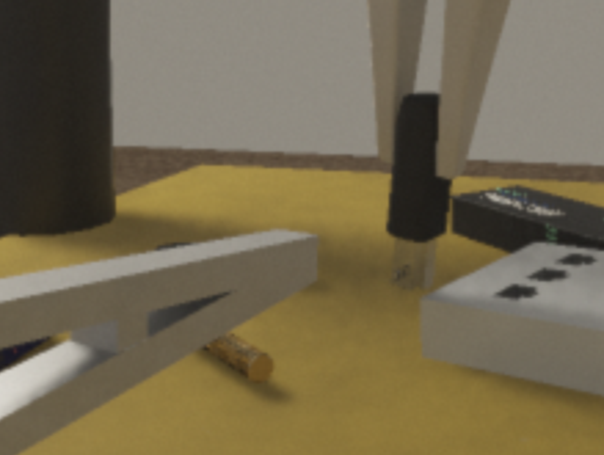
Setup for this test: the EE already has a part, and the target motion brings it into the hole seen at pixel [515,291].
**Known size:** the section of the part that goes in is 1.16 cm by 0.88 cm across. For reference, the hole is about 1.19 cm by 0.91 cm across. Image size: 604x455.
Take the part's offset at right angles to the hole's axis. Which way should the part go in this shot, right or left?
It should go right.

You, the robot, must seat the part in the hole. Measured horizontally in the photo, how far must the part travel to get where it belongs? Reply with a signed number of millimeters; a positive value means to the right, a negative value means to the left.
+29 mm

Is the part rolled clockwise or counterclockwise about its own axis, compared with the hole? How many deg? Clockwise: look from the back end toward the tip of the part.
Can't tell exactly from this view: probably between 19.0° clockwise and 13.0° counterclockwise. I'd look again from closer, or from another side.

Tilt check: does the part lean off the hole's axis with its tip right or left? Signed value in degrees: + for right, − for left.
-7.3

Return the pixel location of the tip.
[411, 283]

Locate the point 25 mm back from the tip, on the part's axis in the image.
[419, 198]

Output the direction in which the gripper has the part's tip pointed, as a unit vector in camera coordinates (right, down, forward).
[-0.08, 0.99, 0.15]

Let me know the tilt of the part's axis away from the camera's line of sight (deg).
69.6

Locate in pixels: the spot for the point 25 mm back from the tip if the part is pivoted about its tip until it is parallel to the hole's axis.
[408, 196]

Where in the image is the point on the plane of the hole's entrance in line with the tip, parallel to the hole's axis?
[411, 294]
